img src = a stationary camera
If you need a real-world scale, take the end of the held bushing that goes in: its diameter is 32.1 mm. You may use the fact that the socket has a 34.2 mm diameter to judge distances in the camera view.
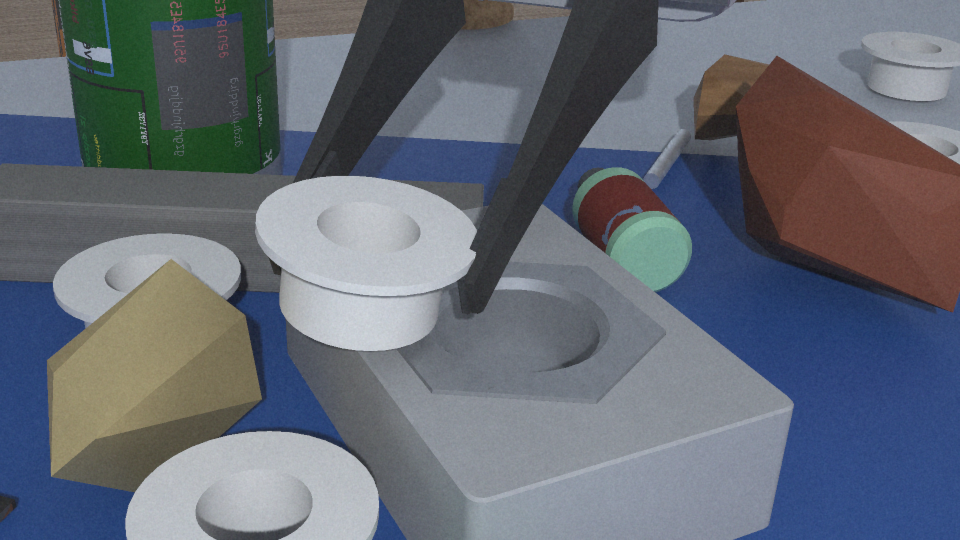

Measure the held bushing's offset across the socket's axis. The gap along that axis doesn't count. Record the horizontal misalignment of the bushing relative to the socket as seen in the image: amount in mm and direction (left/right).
32.4 mm left

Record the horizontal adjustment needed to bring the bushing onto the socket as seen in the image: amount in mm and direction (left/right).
32.4 mm right

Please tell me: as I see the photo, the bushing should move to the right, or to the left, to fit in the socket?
To the right

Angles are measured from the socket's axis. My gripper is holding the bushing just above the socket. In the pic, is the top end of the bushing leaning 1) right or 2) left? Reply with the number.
1

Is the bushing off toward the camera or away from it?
toward

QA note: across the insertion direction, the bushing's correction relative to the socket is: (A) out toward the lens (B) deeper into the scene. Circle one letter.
B

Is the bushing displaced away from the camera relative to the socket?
No

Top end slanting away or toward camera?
toward
